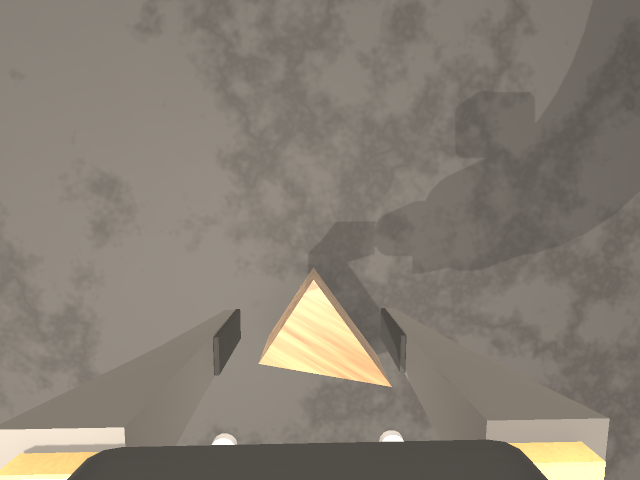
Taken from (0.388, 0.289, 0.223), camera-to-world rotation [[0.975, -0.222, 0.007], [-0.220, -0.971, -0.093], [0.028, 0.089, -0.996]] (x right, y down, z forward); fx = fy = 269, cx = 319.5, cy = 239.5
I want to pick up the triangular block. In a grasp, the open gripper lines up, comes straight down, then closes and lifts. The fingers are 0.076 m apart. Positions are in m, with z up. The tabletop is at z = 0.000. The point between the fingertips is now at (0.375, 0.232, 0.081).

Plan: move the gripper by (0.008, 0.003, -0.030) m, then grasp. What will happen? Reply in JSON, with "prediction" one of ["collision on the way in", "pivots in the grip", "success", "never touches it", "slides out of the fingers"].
{"prediction": "never touches it"}

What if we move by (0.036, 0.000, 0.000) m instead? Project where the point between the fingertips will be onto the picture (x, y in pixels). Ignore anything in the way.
(375, 308)

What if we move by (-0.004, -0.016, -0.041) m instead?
(310, 323)
